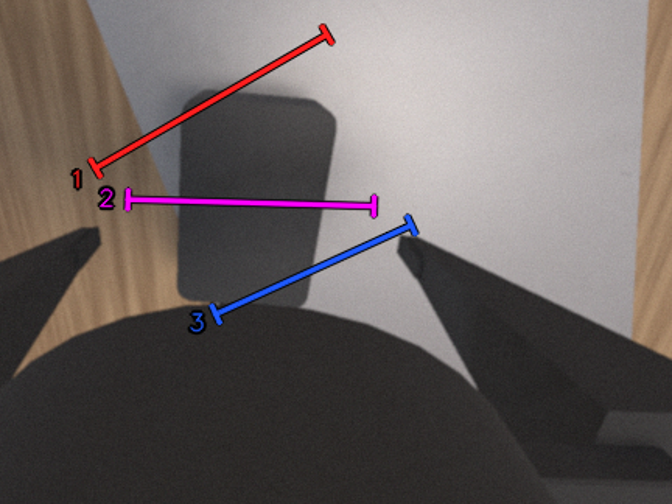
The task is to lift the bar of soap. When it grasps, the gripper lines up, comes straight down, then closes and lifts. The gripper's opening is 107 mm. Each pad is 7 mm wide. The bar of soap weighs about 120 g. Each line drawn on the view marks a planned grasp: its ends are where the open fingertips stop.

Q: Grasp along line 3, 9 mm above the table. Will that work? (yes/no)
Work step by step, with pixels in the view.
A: Open fingertips: (215, 314) and (411, 225)
Way in: clear.
The fingers overlap it by 18 mm from their tips.
They only catch its edge, so the first finger pushes it aside.
Answer: no
